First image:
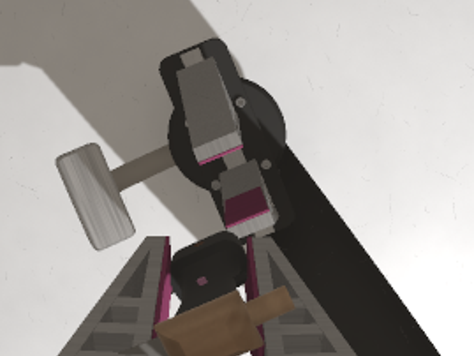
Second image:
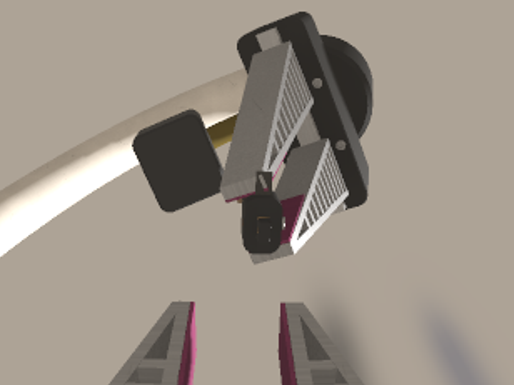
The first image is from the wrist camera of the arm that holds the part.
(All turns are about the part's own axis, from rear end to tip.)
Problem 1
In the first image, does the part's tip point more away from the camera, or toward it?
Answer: Away
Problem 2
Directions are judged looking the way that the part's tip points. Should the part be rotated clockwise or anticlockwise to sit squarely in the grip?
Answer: Clockwise
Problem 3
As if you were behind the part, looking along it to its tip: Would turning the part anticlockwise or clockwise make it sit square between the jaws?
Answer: Clockwise
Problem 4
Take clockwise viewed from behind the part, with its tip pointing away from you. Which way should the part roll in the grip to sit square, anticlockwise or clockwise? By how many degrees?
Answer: 25.1° clockwise
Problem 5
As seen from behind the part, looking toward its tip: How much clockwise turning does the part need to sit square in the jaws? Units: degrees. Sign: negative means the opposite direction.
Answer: 25.1
